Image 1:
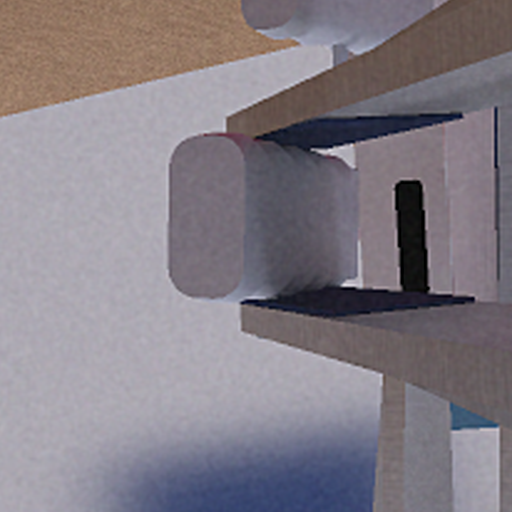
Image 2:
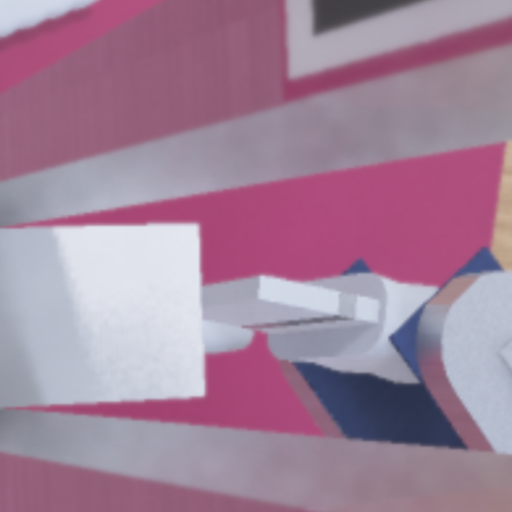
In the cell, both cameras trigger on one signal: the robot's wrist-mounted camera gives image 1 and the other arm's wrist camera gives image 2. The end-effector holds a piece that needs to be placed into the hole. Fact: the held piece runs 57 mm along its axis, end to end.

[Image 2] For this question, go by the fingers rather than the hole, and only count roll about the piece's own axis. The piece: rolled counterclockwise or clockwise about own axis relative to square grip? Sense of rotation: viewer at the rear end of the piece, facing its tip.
Clockwise
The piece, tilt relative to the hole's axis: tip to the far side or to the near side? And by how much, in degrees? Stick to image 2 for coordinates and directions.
2 degrees to the near side
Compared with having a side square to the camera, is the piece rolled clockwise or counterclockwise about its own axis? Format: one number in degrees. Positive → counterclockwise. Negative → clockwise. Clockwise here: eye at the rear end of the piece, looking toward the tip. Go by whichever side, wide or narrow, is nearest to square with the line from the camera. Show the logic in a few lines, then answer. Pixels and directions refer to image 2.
Across its tip, its midline runs from [211, 305] to [213, 284]
Square to the camera, that would run from [209, 305] to [215, 284]
So it's rolled about 13° clockwise
=> -13
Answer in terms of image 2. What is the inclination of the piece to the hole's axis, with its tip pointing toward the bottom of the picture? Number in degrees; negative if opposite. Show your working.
Tip at [212, 295]
20 mm back along its center line: [349, 323]
If it were straight, that would be at [355, 289]
The difference has a component of 33.2 px toward the bottom of the picture
At about 7.99 px/mm, that's 33.2 / 7.99 = 4.2 mm
Its rear end leans asin(4.2 / 20) = 12° that way, so its tip points toward the top of the picture
=> -12
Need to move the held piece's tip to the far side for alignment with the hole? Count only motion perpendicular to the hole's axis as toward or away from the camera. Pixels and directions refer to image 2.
No
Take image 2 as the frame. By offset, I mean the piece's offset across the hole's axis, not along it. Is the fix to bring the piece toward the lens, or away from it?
Toward the lens, 3.3 mm.
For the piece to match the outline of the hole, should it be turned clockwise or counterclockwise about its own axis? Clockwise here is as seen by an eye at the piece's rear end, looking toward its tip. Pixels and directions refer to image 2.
Counterclockwise
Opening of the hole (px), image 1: [411, 238]
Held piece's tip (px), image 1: [350, 223]
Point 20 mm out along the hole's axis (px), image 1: [356, 244]
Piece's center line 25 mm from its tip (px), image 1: [299, 221]
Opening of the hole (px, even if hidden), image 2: [112, 327]
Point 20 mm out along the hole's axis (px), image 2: [264, 320]
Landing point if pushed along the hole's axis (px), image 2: [96, 299]
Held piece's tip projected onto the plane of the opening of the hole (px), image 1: [392, 220]
